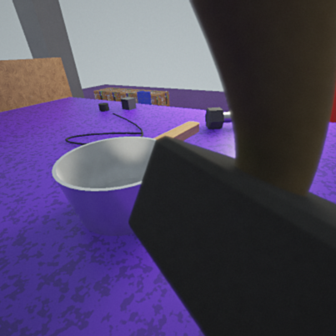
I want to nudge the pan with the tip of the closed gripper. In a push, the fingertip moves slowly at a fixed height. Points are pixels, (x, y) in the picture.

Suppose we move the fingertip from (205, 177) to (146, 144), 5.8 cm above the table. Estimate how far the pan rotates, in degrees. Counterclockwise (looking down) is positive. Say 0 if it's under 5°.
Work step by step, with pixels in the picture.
In the picture, it goes mostly left.
The center of mass is at (127, 183). Projected to the push's height, it's at (123, 159).
The push's line passes above the center of mass.
Pushing left, above the center of mass, turns it counterclockwise.
Answer: 39
